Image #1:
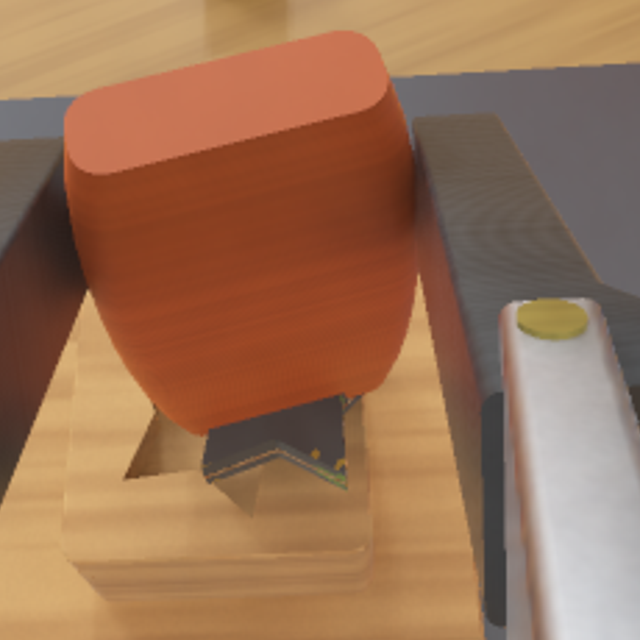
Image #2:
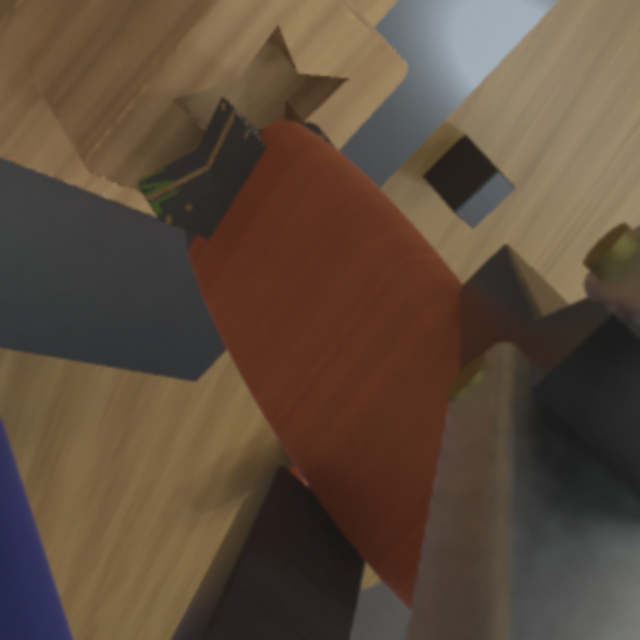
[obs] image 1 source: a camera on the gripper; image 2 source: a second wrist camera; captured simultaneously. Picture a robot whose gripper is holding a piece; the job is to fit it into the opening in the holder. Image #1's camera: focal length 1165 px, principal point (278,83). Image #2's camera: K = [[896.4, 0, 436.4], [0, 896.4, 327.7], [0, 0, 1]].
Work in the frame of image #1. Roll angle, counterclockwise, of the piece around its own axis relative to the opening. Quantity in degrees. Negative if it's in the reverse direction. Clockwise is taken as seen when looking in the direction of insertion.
13
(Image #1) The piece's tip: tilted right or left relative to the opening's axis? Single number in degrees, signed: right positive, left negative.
0
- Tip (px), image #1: (284,398)
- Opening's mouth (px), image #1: (216,409)
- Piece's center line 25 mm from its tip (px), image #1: (271,329)
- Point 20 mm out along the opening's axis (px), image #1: (199,357)
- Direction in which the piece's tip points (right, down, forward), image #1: [0.07, 0.58, 0.81]
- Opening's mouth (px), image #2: (261,115)
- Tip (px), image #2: (229,171)
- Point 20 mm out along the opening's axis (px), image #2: (320,192)
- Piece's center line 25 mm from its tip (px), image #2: (301,273)
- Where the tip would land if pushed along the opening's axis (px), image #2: (221,160)
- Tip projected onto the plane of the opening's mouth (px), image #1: (286,404)
